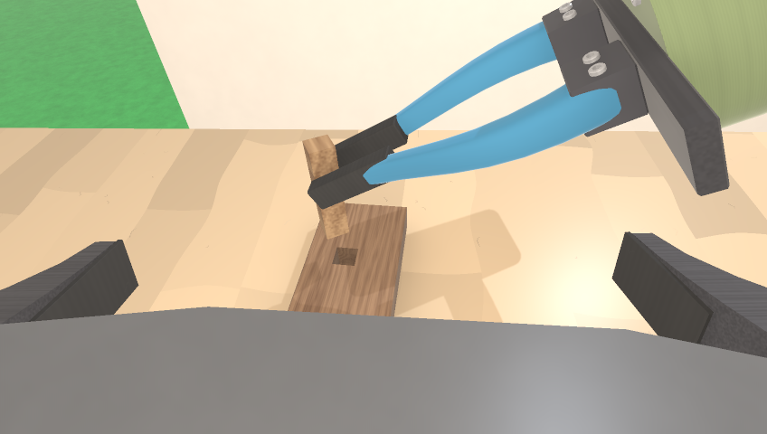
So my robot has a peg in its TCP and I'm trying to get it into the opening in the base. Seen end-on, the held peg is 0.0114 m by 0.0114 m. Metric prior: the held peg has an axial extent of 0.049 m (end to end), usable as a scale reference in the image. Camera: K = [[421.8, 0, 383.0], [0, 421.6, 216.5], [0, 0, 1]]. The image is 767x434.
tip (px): (334, 228)
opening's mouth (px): (345, 256)
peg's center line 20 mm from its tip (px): (328, 197)
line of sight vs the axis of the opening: 41°
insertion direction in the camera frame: [0.04, 0.72, 0.69]
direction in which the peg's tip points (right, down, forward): [0.07, 0.75, 0.66]
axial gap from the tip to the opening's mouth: 19 mm
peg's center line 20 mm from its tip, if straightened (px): (329, 199)
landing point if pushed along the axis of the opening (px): (339, 253)

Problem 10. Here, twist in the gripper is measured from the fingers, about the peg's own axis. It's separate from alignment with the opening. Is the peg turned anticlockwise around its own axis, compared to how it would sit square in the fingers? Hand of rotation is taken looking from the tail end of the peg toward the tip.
yes

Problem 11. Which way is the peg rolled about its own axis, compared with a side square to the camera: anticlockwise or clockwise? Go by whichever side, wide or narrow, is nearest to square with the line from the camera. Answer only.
anticlockwise

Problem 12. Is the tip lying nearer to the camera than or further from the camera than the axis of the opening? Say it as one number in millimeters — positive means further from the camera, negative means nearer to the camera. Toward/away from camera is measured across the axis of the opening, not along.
3

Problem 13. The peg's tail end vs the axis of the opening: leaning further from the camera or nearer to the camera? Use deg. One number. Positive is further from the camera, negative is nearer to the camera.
3

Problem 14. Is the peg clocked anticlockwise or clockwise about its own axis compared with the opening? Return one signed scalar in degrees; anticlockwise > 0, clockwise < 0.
31

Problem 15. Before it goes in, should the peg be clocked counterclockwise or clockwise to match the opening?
clockwise
